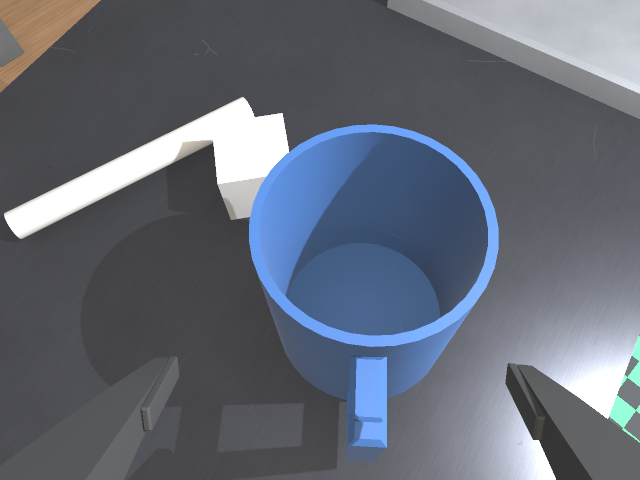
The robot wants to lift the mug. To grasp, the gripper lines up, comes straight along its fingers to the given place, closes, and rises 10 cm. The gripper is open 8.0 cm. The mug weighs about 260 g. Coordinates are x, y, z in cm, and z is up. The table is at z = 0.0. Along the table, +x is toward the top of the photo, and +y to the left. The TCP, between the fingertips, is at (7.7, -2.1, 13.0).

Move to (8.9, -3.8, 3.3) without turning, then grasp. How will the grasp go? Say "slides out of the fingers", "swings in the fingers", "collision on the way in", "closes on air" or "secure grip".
secure grip
